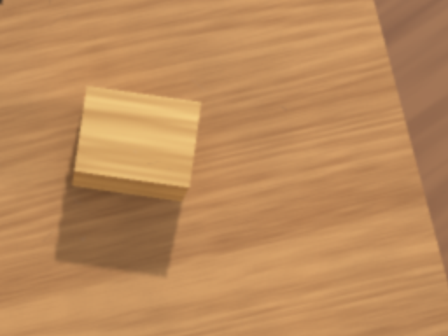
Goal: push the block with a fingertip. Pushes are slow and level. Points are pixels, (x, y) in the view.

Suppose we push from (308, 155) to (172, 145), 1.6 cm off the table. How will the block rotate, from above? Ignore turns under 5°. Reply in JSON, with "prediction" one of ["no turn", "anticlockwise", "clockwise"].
{"prediction": "no turn"}
